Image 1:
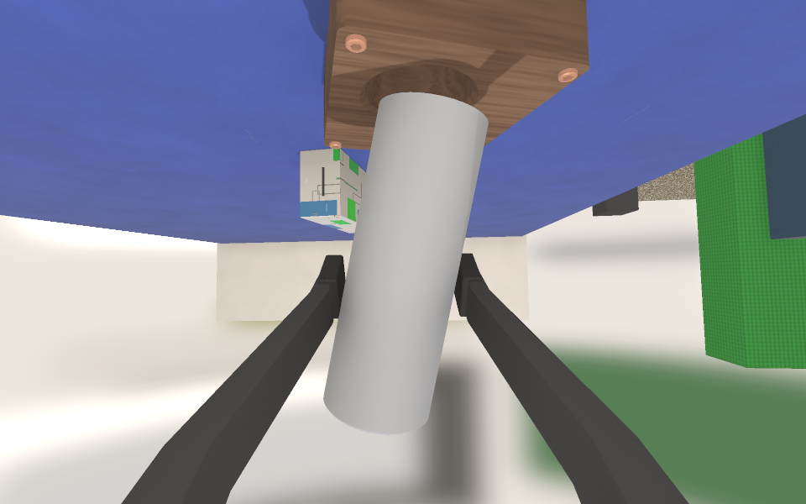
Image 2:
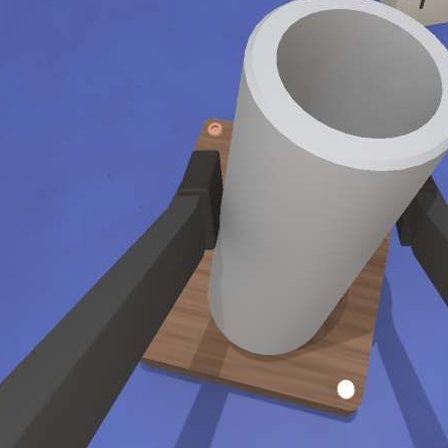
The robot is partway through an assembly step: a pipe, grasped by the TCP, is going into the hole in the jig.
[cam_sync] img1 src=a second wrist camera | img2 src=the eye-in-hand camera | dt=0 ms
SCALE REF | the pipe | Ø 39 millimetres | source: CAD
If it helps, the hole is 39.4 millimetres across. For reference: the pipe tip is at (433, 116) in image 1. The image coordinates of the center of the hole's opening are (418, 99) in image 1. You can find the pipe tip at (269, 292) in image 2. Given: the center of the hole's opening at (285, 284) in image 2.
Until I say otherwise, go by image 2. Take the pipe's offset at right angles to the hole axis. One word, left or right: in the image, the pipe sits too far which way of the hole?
left
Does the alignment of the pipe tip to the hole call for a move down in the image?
no
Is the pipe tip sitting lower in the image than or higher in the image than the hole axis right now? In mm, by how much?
4.9 mm lower
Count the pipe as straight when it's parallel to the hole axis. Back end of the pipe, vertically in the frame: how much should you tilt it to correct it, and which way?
6°, down
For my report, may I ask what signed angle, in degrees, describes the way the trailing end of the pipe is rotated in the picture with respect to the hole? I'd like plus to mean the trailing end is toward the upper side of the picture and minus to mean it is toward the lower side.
+6°
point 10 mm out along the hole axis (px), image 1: (419, 125)
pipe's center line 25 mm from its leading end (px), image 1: (419, 186)
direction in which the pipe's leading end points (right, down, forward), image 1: [0.19, -0.98, -0.04]
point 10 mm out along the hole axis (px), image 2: (284, 276)
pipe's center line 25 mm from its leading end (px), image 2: (282, 261)
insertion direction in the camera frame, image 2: [0.00, 0.49, 0.87]
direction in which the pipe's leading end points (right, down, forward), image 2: [-0.21, 0.56, 0.80]
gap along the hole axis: 8.9 mm
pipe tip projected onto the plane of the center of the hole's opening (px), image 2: (271, 298)
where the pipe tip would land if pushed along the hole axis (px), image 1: (432, 92)
